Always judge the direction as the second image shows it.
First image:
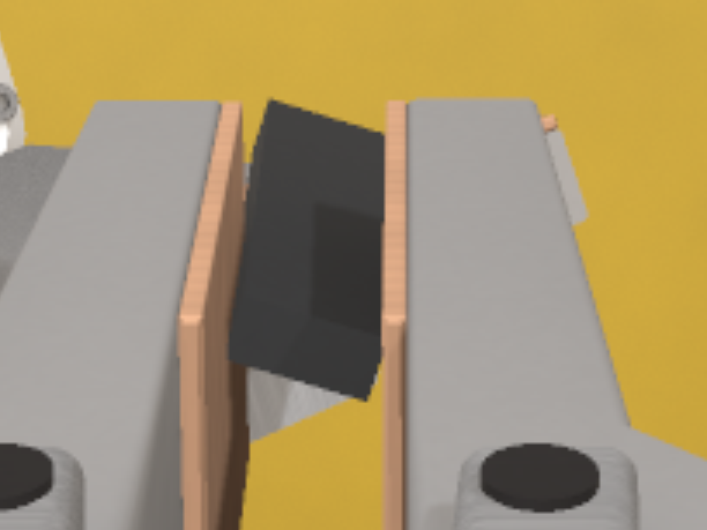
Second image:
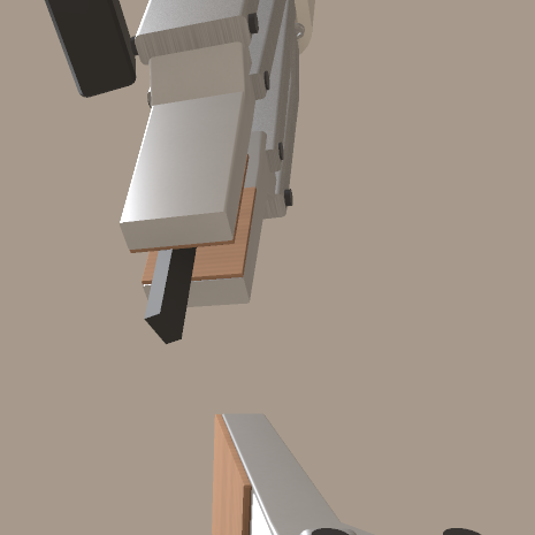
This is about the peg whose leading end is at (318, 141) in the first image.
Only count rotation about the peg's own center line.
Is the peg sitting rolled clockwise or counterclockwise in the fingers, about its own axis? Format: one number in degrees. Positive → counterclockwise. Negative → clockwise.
+18.1
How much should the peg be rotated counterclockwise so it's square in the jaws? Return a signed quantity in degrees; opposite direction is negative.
-18.1
